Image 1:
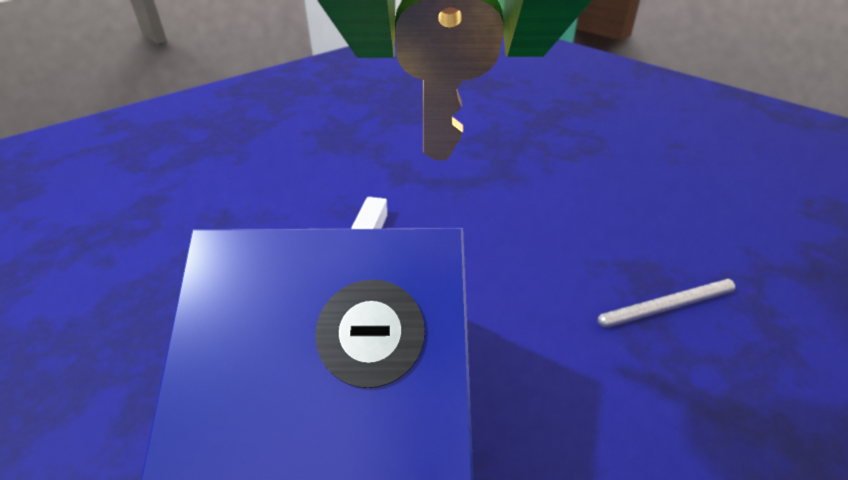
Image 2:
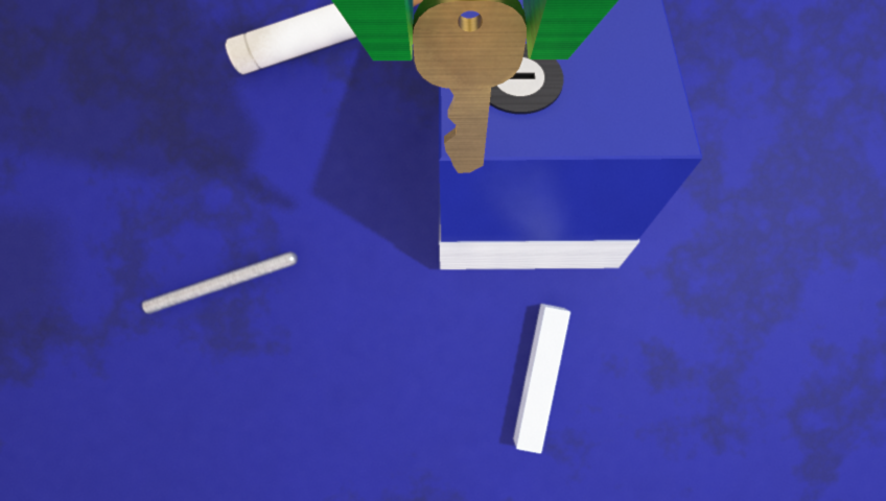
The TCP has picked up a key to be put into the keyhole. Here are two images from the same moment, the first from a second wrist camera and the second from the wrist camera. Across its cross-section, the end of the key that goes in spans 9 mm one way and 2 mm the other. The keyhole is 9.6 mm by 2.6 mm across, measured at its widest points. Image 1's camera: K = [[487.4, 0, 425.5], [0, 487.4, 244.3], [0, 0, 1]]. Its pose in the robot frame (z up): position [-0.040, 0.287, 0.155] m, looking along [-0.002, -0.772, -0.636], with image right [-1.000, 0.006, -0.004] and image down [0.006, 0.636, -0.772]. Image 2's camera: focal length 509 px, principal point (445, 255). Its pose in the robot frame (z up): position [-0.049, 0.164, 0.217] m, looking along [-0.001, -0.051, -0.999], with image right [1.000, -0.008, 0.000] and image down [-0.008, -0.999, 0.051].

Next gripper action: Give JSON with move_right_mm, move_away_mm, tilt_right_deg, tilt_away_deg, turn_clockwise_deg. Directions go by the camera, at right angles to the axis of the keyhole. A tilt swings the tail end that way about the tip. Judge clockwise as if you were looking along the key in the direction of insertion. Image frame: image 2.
{"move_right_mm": 11.3, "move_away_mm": 43.1, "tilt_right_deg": 0, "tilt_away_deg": 0, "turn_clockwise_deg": 0}
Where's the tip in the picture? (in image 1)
(441, 156)
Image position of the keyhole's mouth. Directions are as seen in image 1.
(370, 331)
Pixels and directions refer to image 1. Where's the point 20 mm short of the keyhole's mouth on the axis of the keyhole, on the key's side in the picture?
(359, 307)
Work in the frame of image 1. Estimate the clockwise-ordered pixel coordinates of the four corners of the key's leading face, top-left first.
(435, 153), (446, 153), (446, 160), (435, 160)
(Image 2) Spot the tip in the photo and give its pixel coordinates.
(463, 169)
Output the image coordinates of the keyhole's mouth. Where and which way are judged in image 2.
(518, 76)
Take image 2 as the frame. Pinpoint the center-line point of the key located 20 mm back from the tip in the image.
(465, 113)
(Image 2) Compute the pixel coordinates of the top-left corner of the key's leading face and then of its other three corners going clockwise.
(457, 165), (469, 165), (469, 172), (457, 173)
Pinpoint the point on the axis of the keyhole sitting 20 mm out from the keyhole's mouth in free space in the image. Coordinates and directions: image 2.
(528, 19)
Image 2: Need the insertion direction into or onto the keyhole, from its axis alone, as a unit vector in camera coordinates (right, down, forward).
[0.00, 0.41, 0.91]
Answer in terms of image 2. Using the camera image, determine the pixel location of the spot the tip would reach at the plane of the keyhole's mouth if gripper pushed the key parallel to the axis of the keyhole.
(462, 197)
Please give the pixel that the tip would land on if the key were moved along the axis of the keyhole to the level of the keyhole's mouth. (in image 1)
(439, 183)
